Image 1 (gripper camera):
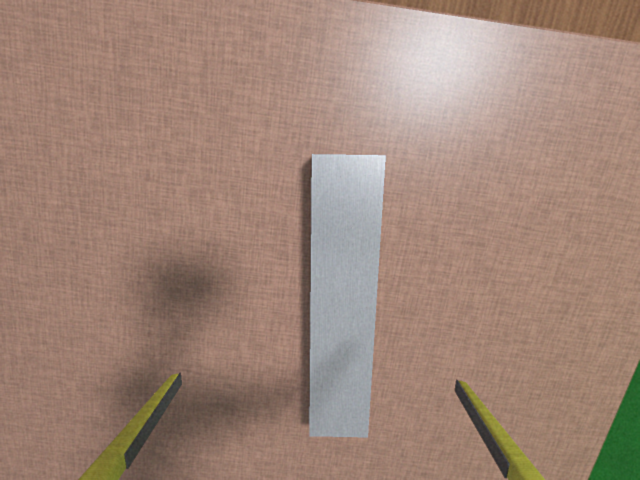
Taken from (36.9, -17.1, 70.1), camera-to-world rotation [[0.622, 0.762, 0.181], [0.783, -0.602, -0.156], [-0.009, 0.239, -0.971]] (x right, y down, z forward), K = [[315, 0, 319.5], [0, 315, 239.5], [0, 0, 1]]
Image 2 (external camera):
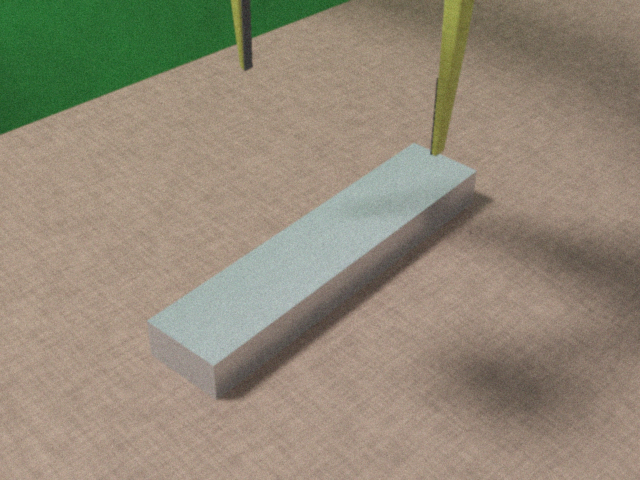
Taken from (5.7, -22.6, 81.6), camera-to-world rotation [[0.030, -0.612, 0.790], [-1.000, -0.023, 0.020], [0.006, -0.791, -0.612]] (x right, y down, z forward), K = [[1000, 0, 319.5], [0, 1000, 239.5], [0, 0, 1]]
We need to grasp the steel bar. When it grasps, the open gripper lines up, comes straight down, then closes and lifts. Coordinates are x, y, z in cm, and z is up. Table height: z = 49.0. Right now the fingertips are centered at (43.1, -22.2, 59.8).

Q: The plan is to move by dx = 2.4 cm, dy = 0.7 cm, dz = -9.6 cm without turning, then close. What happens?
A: It's held firmly, and lifts cleanly.

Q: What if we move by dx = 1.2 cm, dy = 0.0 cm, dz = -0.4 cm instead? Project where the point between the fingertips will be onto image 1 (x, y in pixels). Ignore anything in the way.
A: (336, 394)

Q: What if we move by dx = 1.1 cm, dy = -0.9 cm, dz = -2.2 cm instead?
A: (318, 377)

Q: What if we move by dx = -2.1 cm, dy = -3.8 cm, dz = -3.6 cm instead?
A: (233, 345)

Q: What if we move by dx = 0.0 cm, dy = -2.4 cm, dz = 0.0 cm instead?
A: (270, 414)

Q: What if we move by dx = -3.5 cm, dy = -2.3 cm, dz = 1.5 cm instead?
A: (196, 376)

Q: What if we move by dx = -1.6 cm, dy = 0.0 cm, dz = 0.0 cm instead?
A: (291, 352)

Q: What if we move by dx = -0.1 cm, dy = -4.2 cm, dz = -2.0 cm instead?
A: (245, 399)

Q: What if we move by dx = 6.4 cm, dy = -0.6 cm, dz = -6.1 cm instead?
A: (377, 390)
